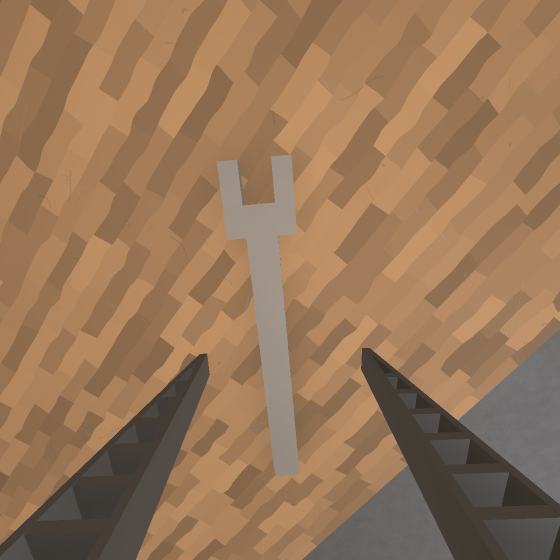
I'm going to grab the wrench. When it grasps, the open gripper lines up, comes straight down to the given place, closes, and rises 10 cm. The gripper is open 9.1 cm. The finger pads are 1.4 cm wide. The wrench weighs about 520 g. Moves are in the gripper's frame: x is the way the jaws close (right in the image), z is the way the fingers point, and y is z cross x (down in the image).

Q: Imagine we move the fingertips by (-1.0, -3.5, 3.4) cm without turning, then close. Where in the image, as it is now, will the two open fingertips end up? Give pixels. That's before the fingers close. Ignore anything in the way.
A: (202, 291) and (334, 286)

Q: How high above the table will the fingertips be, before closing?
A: 0.8 cm

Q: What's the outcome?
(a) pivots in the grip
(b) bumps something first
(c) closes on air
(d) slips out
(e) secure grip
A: e
